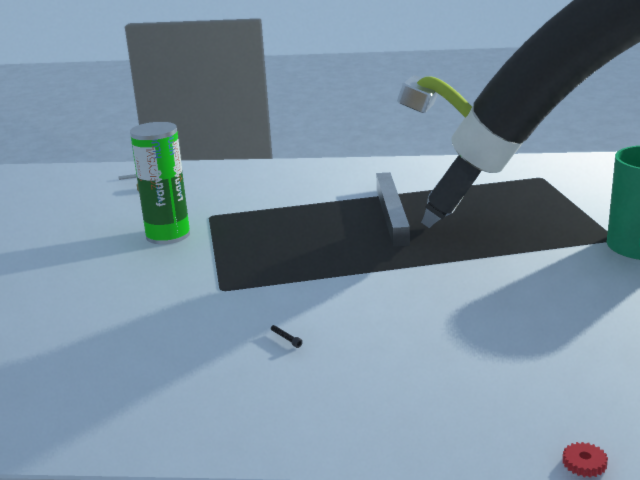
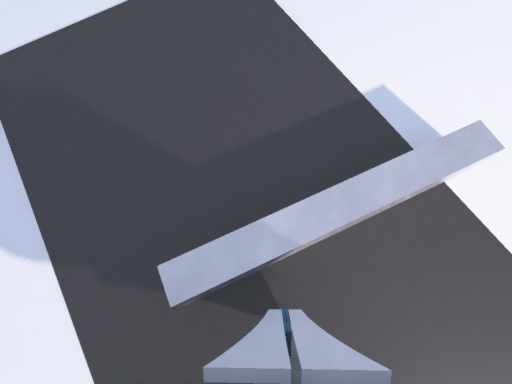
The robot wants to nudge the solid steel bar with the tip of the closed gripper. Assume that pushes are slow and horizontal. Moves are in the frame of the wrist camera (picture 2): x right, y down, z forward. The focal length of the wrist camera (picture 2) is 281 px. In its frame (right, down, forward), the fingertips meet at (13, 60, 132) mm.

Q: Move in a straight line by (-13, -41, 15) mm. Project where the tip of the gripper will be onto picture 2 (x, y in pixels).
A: (256, 228)

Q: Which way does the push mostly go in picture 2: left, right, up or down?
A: up

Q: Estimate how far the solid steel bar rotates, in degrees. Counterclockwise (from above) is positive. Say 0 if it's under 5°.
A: -15

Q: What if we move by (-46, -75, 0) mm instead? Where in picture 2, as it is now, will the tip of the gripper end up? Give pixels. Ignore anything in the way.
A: (187, 160)
